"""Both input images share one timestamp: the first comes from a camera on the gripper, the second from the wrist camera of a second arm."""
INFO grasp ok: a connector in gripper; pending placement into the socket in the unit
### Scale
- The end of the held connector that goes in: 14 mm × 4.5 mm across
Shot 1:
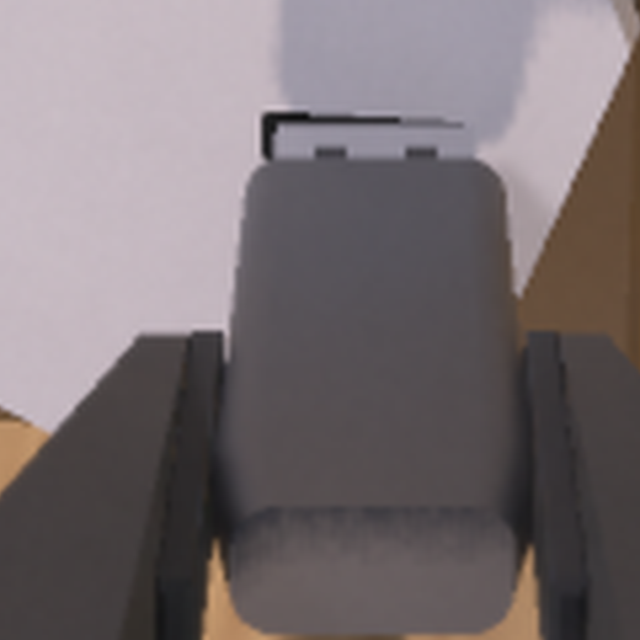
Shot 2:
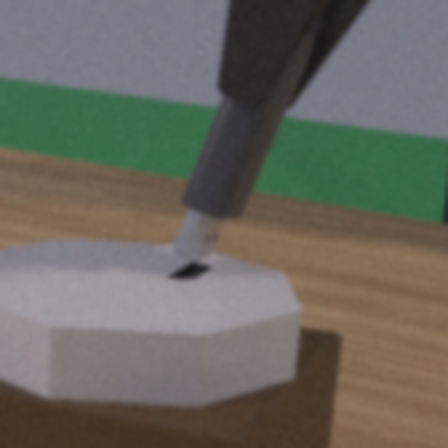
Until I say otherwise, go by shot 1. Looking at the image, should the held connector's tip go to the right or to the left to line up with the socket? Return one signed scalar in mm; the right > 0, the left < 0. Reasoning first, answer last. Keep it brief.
Leading end at x=375, y=153, socket at x=361, y=152
Gap along the axis ≈ 2.9 mm
Pushed straight in, it lands at x=382, y=145
Its miss has a component of 21.0 px to the right
Scale that way ≈ 13.68 px/mm
Offset = 21.0 / 13.68 = 1.5 mm
Answer: -1.5
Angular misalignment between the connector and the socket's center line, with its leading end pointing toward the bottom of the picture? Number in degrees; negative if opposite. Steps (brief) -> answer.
Leading end at x=375, y=153
30 mm back along its center line: x=373, y=384
If it were straight, that would be at x=289, y=252
The difference has a component of 135.4 px toward the bottom of the picture
At about 16.96 px/mm, that's 135.4 / 16.96 = 8.0 mm
Its tail end leans asin(8.0 / 30) = 15° that way, so its leading end points toward the top of the picture
Answer: -15
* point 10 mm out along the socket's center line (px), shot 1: x=335, y=181
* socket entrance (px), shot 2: x=191, y=271
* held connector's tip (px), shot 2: x=192, y=254
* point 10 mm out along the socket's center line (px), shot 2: x=195, y=220
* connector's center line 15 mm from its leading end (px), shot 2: x=222, y=181
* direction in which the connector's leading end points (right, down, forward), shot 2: [-0.33, 0.90, 0.28]
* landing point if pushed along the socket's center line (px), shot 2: x=190, y=269
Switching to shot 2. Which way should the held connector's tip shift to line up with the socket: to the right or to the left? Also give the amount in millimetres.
right, 0.1 mm
